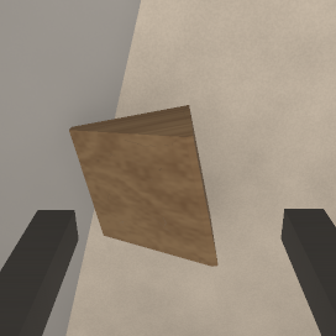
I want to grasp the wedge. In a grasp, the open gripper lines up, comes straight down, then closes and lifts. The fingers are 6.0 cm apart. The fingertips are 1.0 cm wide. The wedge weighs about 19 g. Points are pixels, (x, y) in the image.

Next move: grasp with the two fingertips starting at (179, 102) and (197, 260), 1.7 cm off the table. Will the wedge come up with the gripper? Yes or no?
Yes
